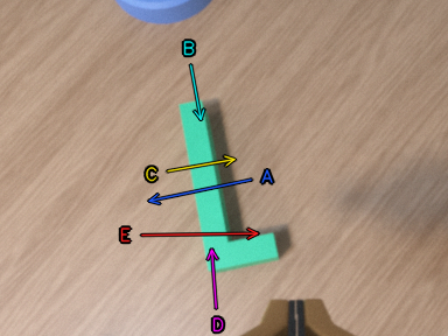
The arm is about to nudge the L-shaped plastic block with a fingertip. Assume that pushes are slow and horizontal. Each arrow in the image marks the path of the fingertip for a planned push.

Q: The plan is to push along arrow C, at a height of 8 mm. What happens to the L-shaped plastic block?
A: It slides, and turns clockwise by about 40° (seen from above).
